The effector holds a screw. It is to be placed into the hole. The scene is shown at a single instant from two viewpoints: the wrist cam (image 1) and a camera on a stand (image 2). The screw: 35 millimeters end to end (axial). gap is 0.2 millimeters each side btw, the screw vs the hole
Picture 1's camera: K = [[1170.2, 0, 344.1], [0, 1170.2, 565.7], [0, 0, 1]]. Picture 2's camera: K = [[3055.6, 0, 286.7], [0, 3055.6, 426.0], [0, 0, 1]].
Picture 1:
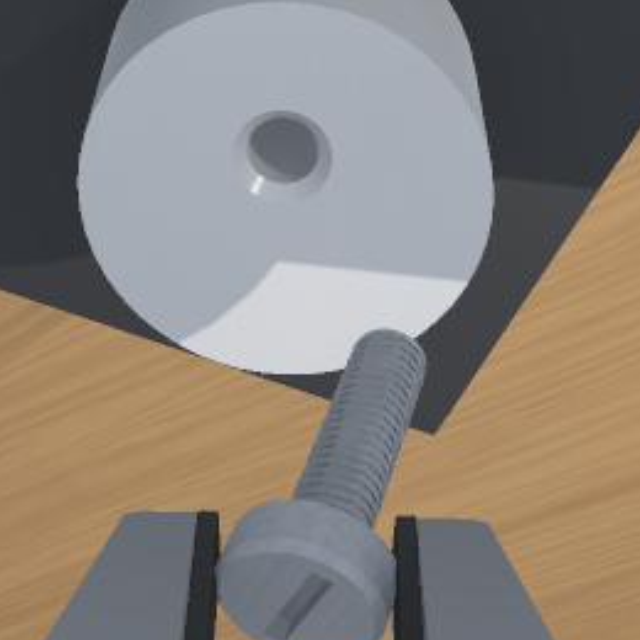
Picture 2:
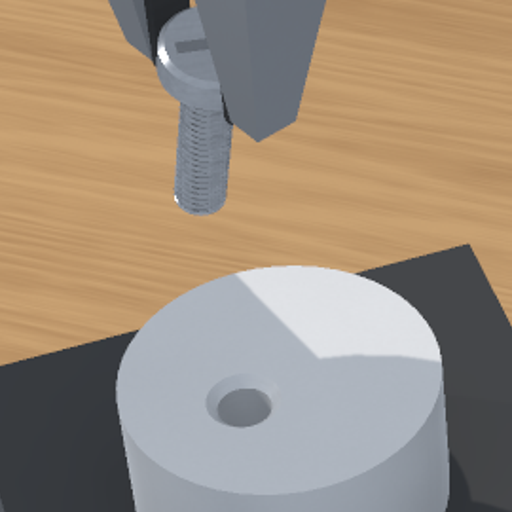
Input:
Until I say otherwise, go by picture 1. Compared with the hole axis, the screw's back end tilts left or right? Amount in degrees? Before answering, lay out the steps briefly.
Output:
Tip at (390, 358)
30 mm back along its center line: (311, 570)
If it were straight, that would be at (401, 580)
The difference has a component of 89.6 px left
At about 11.67 px/mm, that's 89.6 / 11.67 = 7.7 mm
Its back end leans asin(7.7 / 30) = 15° that way, so its tip points right
=> left, 15 degrees
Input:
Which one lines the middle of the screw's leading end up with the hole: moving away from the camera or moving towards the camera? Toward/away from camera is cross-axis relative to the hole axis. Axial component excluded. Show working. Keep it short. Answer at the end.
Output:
Picture 1: tip at (390, 358), hole at (282, 158)
Picture 2: tip at (199, 195), hole at (243, 400)
Let g be the gap along the axis, d the offset away from picture 1's camera, and s the offset to the right in picture 1
s ≈ 11.8 mm
In picture 1 it looks 18.5 mm out along the axis: 0.49 g + 0.87 d - 0.07 s = 18.5
In picture 2 it looks 30.7 mm out along the axis: 0.72 g + 0.39 d + 0.58 s = 30.7
Solving: g = 30.4 mm, d = 5.1 mm
=> towards
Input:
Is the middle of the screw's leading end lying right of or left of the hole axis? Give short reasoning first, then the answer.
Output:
Tip at (390, 358), hole at (282, 158)
Gap along the axis ≈ 30.6 mm
Pushed straight in, it lands at (382, 197)
Its miss has a component of 100.0 px right
Scale that way ≈ 8.46 px/mm
Offset = 100.0 / 8.46 = 11.8 mm
=> right
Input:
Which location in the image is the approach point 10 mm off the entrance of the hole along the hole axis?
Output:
(279, 204)
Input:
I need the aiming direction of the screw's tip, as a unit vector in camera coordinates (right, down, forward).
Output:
[0.25, -0.72, 0.65]
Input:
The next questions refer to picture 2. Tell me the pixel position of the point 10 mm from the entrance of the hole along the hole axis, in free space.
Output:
(237, 352)
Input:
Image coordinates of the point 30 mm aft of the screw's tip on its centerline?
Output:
(211, 64)
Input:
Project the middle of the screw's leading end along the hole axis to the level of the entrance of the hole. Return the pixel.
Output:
(220, 345)
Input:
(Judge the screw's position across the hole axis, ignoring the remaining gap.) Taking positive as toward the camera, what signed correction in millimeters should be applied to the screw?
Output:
+12.6 mm
